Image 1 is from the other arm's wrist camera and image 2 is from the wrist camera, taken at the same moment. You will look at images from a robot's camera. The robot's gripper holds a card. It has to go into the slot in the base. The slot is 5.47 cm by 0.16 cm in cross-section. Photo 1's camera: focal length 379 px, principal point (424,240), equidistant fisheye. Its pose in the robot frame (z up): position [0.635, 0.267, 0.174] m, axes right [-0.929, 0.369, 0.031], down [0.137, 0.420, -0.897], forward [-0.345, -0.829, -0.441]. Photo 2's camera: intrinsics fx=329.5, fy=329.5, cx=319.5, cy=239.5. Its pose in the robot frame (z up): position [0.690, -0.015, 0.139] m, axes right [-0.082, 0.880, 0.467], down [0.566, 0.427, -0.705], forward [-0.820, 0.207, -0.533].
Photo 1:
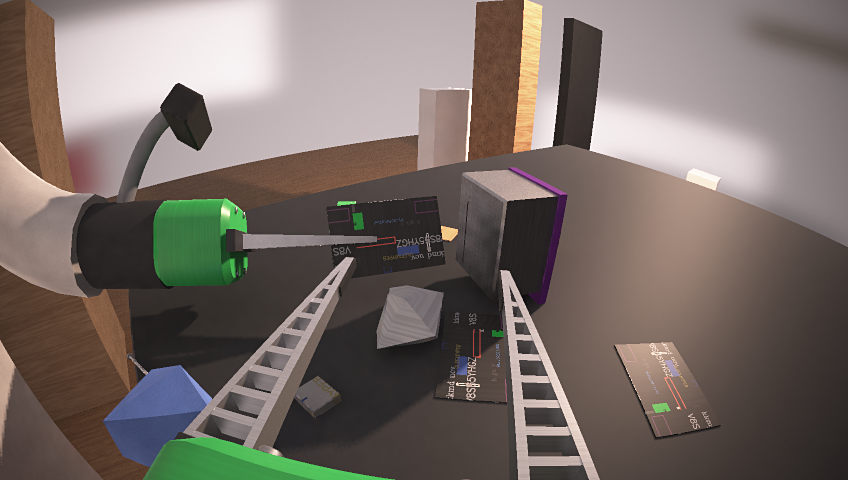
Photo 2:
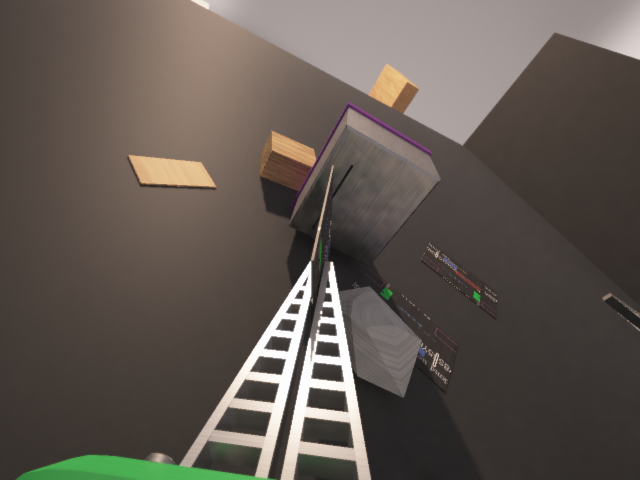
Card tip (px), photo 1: (441,230)
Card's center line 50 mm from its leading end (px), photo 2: (322,260)
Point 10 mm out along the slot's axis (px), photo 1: (454,234)
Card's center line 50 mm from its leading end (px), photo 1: (378,237)
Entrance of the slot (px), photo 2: (330,199)
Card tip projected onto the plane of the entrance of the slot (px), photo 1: (465,226)
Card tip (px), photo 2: (331,209)
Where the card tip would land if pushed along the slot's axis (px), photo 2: (333,193)

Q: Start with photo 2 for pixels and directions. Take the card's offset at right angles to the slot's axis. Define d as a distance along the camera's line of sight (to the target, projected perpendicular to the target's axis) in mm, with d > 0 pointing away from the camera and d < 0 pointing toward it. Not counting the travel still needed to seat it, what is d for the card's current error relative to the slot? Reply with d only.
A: -5

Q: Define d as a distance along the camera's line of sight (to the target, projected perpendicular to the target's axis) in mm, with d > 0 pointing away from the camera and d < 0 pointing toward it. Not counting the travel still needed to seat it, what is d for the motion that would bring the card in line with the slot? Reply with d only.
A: 5
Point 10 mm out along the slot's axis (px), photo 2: (329,207)

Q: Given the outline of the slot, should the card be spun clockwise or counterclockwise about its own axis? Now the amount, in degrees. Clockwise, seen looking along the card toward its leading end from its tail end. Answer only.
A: Clockwise, 27°

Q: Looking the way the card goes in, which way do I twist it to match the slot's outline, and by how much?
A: Clockwise, 27°
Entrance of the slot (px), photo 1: (465,232)

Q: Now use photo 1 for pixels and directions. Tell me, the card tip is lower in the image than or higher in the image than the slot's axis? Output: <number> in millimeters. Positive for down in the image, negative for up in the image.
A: -5

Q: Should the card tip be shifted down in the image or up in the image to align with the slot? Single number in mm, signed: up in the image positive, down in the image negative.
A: -5
